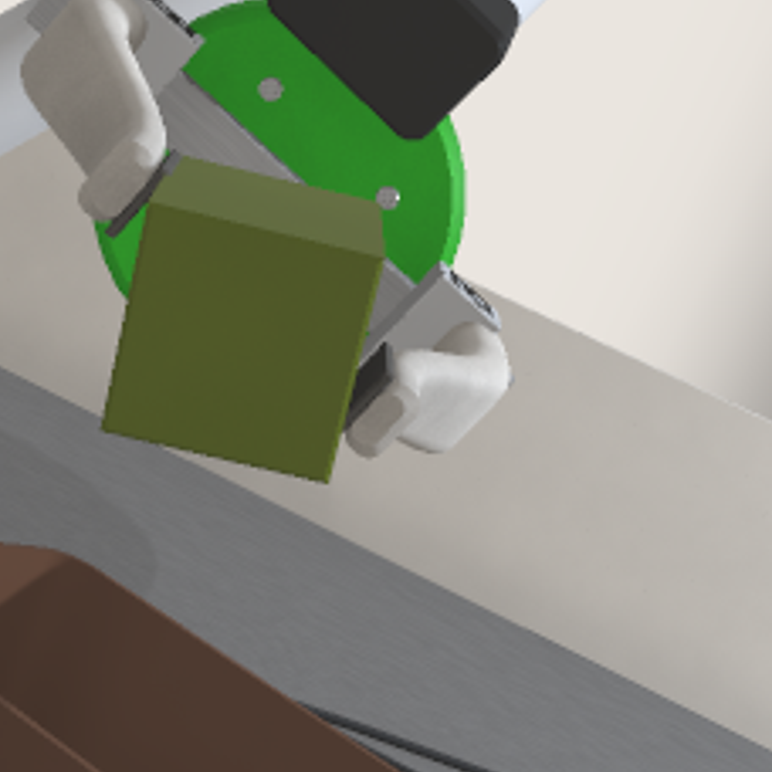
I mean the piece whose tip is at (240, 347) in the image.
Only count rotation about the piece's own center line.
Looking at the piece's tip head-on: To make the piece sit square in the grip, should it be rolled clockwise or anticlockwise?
Clockwise

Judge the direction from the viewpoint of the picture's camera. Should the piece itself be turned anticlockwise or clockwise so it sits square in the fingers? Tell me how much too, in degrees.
Clockwise, 29°

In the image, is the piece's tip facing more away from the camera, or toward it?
Toward
